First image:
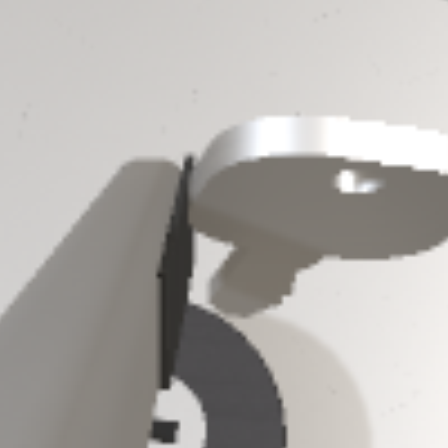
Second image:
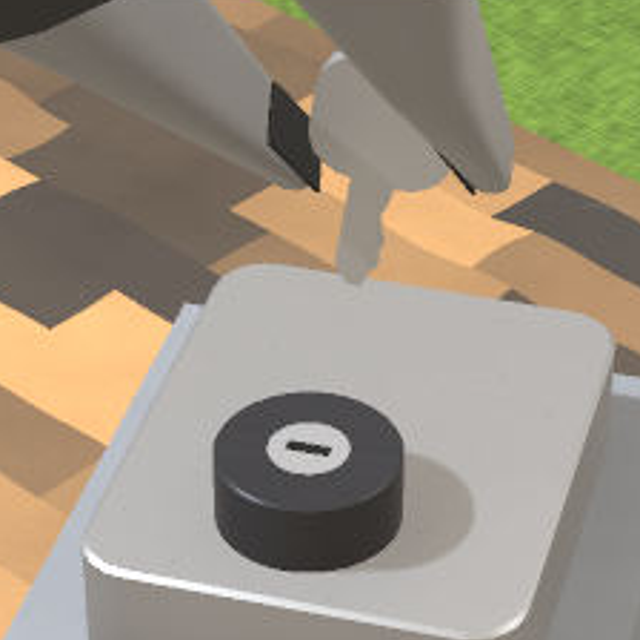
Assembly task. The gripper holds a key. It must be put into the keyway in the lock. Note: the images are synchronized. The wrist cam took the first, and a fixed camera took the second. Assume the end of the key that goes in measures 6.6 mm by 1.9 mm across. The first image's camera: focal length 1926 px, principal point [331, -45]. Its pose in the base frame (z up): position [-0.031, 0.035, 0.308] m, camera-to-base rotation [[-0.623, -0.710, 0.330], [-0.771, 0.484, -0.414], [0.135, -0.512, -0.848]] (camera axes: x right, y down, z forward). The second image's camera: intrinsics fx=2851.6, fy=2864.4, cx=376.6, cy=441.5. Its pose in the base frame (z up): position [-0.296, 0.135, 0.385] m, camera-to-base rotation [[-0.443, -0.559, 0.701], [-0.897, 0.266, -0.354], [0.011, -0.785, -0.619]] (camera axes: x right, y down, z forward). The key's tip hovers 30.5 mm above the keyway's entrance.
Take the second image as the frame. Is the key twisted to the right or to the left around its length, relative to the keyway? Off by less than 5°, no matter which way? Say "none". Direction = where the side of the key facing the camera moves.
none

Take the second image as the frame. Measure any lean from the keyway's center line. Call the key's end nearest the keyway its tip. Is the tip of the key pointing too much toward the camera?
No

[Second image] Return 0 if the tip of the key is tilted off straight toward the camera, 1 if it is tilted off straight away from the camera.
1

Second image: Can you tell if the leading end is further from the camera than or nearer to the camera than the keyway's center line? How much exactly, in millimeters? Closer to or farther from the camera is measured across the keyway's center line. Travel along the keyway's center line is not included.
0 mm

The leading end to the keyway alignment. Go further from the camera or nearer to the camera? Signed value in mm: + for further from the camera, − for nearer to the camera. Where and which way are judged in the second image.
0
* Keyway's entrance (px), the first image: [143, 429]
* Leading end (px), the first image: [236, 305]
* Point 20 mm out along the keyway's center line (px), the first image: [154, 364]
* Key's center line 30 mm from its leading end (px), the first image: [335, 189]
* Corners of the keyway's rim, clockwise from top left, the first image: [110, 416], [178, 421], [176, 443], [107, 438]
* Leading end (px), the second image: [354, 280]
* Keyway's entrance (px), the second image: [308, 448]
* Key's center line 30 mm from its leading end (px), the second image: [387, 115]
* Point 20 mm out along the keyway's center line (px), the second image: [308, 341]
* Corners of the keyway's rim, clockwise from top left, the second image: [288, 440], [332, 447], [328, 456], [284, 449]
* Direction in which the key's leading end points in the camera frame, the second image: [-0.16, 0.72, 0.68]
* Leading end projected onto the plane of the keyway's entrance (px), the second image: [353, 446]
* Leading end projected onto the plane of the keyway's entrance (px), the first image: [208, 412]
